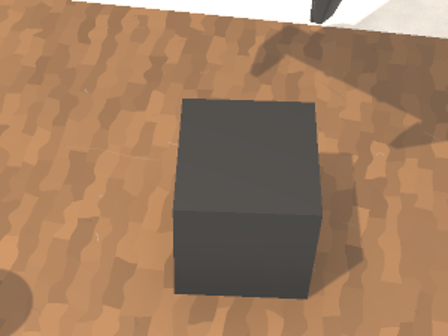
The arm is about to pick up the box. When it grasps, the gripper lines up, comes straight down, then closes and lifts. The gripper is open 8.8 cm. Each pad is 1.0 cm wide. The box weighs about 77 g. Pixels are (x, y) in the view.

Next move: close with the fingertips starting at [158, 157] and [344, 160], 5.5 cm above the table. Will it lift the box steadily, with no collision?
Yes.
